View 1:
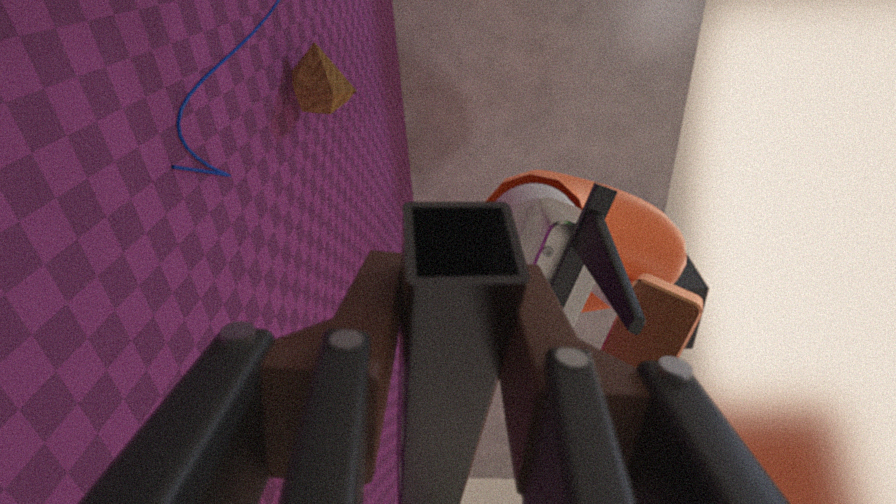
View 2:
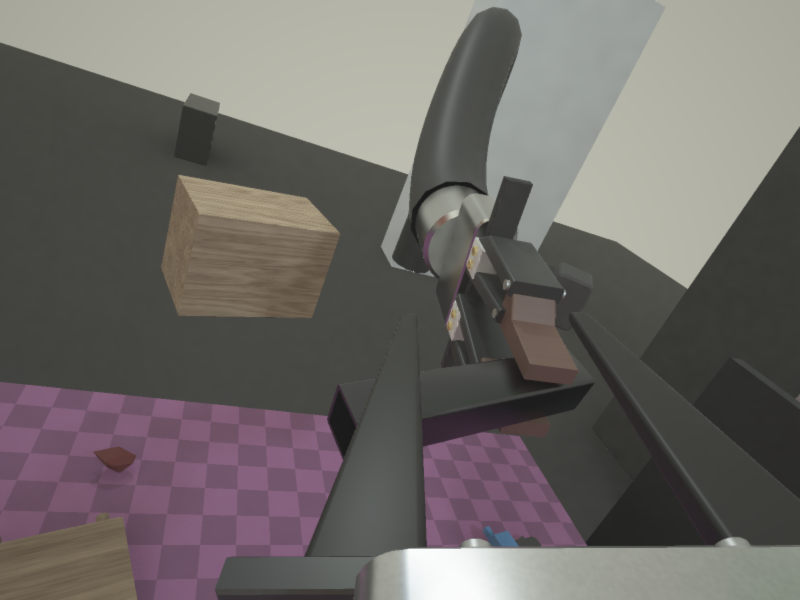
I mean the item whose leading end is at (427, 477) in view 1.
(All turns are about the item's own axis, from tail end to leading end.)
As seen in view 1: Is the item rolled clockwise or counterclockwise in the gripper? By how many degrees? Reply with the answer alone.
Counterclockwise, 8 degrees

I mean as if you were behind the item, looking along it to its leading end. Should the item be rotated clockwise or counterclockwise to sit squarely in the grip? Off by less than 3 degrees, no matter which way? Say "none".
Clockwise

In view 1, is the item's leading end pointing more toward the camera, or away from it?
Away

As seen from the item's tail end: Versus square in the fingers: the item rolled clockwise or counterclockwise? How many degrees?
Counterclockwise, 8 degrees

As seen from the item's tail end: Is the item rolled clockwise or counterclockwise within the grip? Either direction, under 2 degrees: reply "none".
Counterclockwise
